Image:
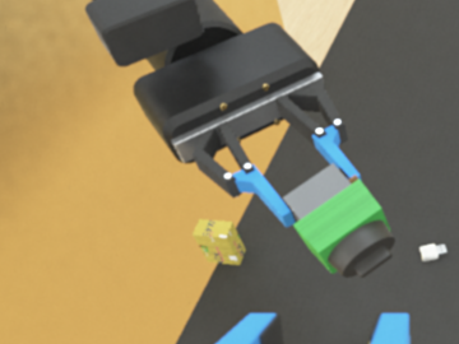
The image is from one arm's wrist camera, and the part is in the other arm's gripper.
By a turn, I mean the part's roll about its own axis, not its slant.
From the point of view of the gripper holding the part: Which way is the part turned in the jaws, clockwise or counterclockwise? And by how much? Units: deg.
clockwise, 10°
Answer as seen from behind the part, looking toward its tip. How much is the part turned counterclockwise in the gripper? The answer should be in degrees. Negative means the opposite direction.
-10
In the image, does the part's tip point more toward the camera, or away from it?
toward
